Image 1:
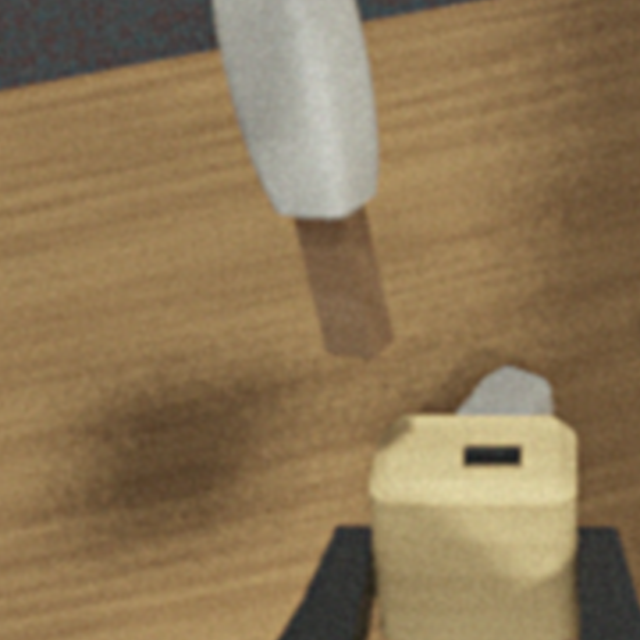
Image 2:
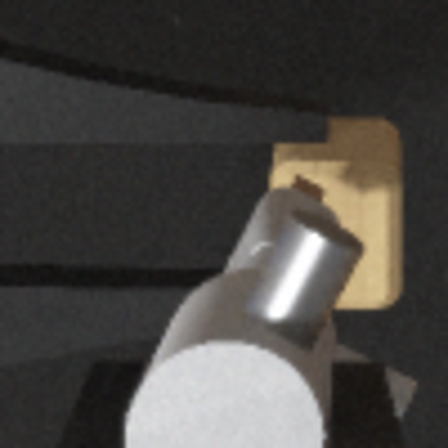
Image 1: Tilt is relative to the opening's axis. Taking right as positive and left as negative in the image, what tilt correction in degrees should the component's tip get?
-9.2°
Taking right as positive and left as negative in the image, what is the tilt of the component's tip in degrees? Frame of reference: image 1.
9.2°
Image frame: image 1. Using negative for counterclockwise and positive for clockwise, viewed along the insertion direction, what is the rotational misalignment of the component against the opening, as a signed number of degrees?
+27.1°
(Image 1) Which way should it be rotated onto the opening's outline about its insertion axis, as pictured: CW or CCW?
CCW
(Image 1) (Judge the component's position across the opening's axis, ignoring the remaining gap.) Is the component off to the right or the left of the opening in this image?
The left
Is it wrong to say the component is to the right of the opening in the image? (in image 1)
Yes
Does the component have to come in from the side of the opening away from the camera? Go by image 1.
No
